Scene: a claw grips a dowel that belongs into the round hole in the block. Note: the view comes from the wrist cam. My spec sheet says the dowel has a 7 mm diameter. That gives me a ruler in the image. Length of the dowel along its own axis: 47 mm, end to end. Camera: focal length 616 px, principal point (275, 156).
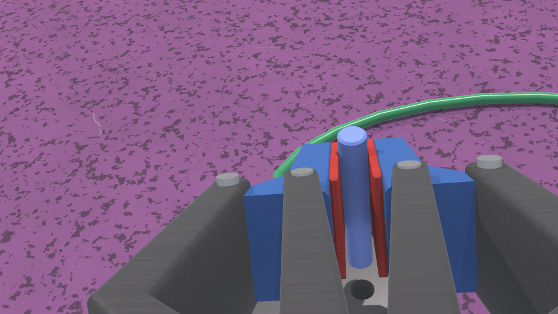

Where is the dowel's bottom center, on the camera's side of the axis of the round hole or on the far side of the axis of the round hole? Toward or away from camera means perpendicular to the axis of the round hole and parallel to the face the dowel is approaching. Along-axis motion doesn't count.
Far side
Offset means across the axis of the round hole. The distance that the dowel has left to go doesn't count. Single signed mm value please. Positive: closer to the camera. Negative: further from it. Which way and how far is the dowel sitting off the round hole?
-3.7
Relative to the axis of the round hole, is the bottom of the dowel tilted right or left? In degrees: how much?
Right, 1 degree
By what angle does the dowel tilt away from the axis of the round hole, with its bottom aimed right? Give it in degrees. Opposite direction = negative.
1
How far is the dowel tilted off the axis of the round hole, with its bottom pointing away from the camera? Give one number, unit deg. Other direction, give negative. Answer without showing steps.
1
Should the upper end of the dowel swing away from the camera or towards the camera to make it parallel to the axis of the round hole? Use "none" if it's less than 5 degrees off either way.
none
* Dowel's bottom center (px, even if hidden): (360, 260)
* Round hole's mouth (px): (362, 289)
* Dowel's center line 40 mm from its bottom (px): (353, 156)
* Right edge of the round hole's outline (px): (374, 289)
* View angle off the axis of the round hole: 37 degrees
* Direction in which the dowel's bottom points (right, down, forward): [0.13, 0.74, 0.66]
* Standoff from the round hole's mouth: 8.5 mm
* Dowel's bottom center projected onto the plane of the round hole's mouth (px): (361, 279)
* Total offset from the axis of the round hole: 3.7 mm
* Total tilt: 2 degrees
